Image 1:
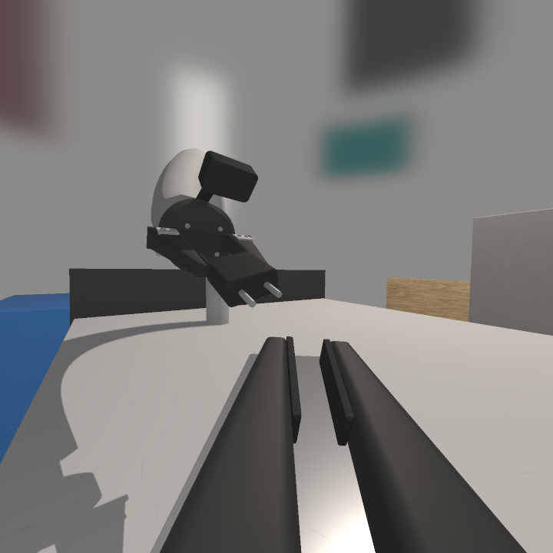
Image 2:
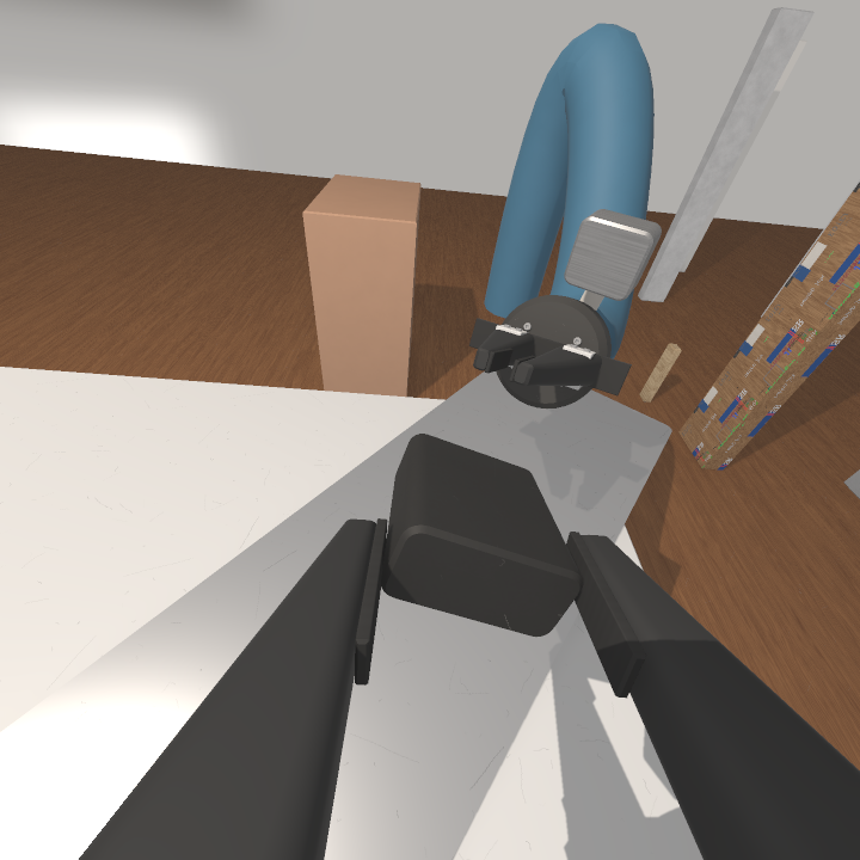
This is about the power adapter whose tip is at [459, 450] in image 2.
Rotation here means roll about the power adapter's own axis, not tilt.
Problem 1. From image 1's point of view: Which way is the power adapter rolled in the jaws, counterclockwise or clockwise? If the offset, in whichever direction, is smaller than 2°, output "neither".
counterclockwise
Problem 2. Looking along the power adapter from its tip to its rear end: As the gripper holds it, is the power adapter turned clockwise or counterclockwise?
counterclockwise
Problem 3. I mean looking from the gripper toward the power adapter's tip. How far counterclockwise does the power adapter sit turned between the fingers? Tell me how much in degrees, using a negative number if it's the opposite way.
-16
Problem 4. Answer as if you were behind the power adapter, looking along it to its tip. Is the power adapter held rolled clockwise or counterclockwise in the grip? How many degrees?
clockwise, 16°
